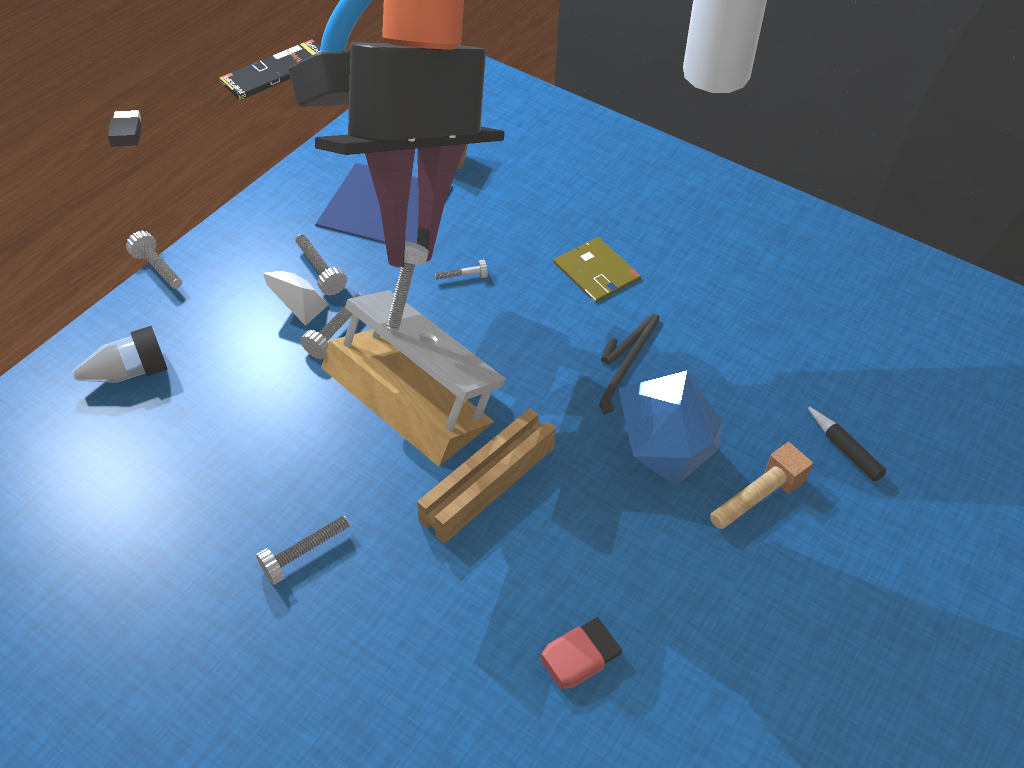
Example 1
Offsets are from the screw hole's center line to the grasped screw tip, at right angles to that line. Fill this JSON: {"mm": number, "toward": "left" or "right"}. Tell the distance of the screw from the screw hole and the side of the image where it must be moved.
{"mm": 22, "toward": "right"}

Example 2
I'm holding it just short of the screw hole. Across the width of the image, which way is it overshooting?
To the left.

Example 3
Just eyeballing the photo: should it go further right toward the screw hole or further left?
It should go further right.

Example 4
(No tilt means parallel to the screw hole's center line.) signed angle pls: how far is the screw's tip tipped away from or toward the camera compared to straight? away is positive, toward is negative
-6°

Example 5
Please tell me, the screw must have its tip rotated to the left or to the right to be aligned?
To the left.

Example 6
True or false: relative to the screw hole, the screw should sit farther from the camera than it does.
True
